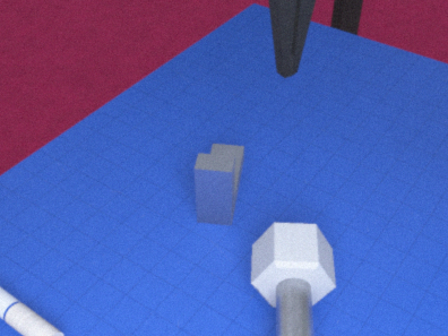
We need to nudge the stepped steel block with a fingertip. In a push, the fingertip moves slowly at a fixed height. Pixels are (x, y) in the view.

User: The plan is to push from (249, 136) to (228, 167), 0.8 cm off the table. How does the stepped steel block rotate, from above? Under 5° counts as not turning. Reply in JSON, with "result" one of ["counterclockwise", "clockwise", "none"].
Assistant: {"result": "none"}
